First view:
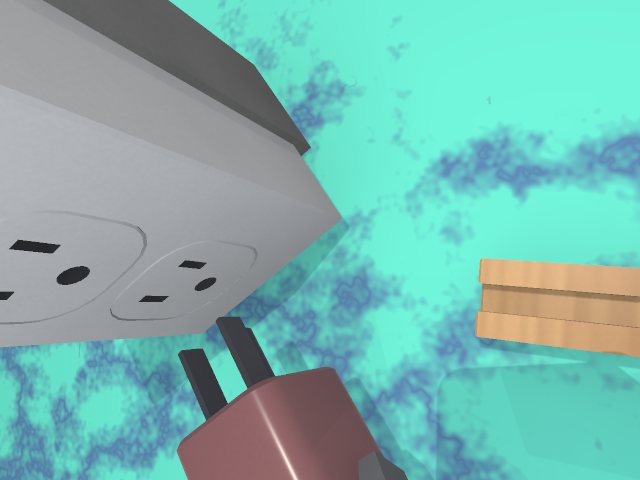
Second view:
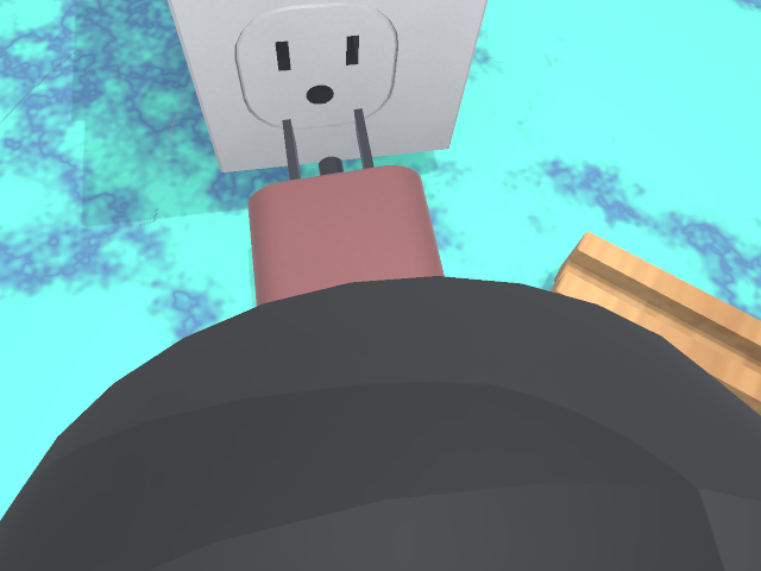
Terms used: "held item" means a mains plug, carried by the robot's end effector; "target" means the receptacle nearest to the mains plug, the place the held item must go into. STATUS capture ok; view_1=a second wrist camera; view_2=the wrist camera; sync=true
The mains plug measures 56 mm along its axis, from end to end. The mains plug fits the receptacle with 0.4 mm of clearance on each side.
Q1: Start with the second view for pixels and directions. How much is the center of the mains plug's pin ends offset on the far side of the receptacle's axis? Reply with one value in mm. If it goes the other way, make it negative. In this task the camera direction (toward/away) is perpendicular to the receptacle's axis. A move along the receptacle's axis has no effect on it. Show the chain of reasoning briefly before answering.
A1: The second view: tip at (326,143), receptacle at (319,73)
The first view: tip at (224,333), receptacle at (188,283)
Let g be the gap along the axis, d the offset away from the second view's camera, and s the offset to the right in the second view
s ≈ -0.6 mm
In the second view it looks 12.3 mm out along the axis: 0.74 g + 0.68 d = 12.3
In the first view it looks 1.9 mm across the axis (right is positive): 0.62 d + 0.79 s = 1.9
Solving: g = 13.1 mm, d = 3.8 mm
Answer: 3.8

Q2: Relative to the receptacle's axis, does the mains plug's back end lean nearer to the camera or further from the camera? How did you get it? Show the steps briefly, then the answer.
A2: If it were straight, the mains plug would be seen about 53° from end-on
It's seen about 51° from end-on
Its back end leans 53 - 51 = 2° nearer to the camera, so its tip points further from the camera
Answer: nearer

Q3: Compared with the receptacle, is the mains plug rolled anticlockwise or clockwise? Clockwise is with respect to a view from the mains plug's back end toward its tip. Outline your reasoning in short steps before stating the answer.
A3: Across its tip, its midline runs from (289,148) to (364,137)
Matched to the receptacle, that would run from (289,146) to (364,139)
So it's rolled about 4° anticlockwise
Answer: anticlockwise
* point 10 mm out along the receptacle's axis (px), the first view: (208,320)
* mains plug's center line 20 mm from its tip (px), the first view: (263,415)
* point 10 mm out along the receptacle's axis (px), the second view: (325,115)
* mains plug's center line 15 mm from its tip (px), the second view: (337,209)
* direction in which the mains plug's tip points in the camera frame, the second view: [-0.17, -0.89, 0.43]
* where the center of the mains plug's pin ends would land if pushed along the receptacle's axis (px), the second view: (318,88)
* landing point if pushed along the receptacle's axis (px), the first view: (199,284)
